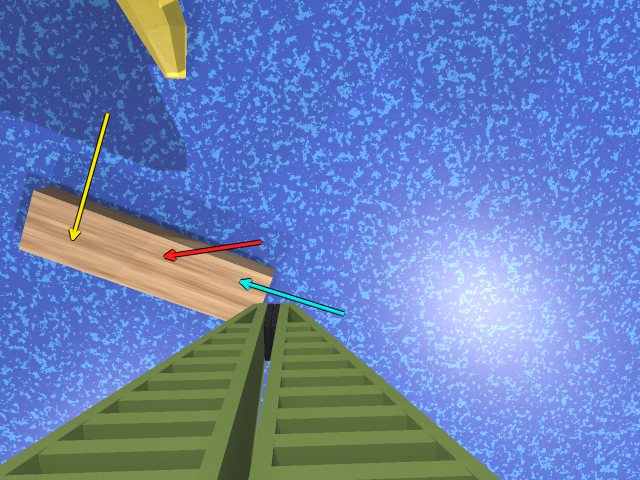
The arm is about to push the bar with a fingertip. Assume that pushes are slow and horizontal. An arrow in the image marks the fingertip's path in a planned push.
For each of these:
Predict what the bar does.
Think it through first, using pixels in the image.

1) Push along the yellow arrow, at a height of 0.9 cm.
Center of mass: (153, 259)
Path: (107, 114) to (72, 238)
Looking along the push, its line passes 4.1 cm right of the center of mass.
Pushing on the right turns it counterclockwise.
Answer: It slides, and turns counterclockwise by about 20° (seen from above).
